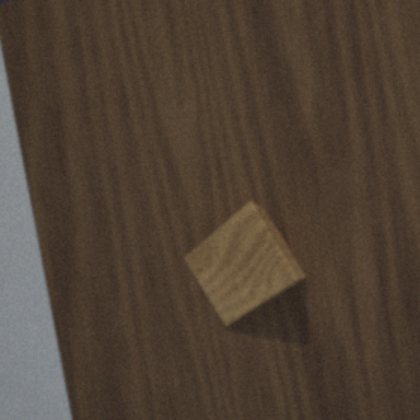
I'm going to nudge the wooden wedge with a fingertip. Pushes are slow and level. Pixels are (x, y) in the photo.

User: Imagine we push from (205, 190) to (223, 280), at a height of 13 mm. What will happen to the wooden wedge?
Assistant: It slides, and turns counterclockwise by about 40° (seen from above).
